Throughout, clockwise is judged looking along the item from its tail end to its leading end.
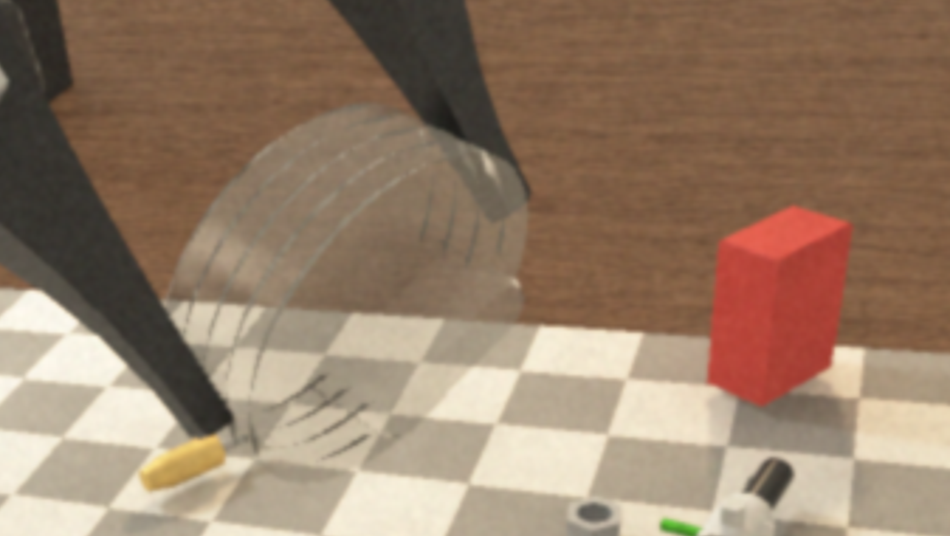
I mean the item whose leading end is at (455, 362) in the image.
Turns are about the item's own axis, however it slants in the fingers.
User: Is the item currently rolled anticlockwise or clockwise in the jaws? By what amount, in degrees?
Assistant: clockwise, 12°
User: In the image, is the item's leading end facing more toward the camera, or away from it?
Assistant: toward
